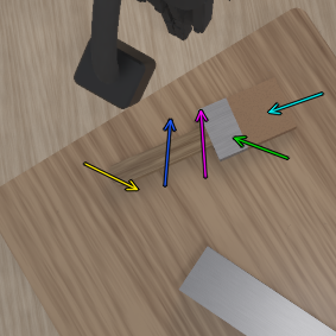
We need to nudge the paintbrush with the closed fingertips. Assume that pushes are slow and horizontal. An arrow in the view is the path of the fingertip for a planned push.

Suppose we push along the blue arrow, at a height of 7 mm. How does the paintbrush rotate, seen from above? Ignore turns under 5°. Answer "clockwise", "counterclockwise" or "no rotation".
clockwise
